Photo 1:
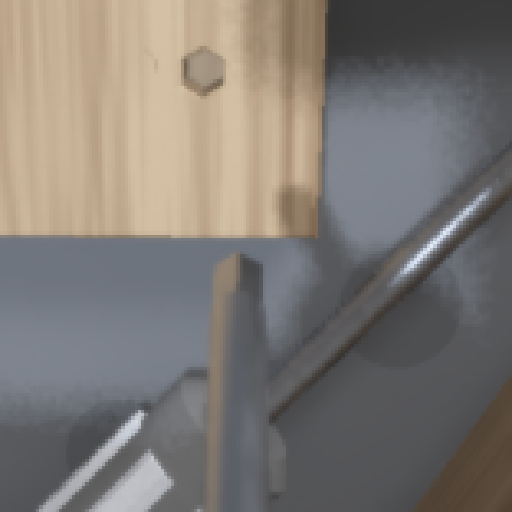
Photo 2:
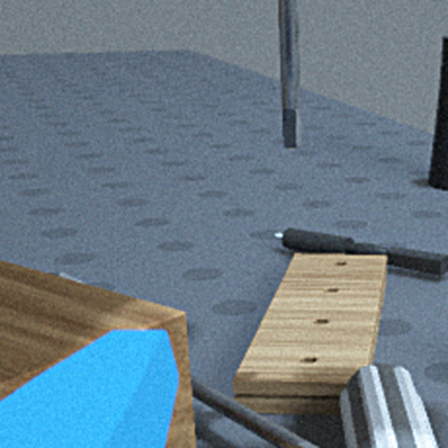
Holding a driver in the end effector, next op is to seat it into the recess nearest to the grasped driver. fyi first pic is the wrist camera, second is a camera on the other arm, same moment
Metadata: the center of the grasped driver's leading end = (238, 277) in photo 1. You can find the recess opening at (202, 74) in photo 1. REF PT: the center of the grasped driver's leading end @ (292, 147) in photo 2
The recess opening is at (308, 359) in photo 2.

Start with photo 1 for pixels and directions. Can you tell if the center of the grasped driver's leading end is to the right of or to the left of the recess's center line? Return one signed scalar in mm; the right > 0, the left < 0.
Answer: +4.4
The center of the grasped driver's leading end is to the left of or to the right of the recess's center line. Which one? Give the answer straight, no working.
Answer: right
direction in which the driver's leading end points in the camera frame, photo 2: [-0.02, 0.94, 0.34]
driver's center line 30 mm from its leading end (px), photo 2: (288, 25)
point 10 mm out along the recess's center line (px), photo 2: (307, 326)
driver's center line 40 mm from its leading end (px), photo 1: (236, 471)
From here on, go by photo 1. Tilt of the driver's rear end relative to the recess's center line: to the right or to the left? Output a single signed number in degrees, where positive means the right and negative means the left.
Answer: 0
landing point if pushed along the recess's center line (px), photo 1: (240, 90)
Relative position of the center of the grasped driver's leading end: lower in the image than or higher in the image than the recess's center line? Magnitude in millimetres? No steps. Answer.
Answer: lower, 1.7 mm
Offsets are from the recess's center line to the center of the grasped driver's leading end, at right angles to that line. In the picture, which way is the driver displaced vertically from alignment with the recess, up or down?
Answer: Down
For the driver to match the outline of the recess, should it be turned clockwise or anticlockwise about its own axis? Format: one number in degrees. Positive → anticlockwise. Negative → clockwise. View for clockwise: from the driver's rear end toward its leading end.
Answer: -3
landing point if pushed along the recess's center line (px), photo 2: (299, 365)
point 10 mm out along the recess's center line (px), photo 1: (200, 98)
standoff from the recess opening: 61.3 mm
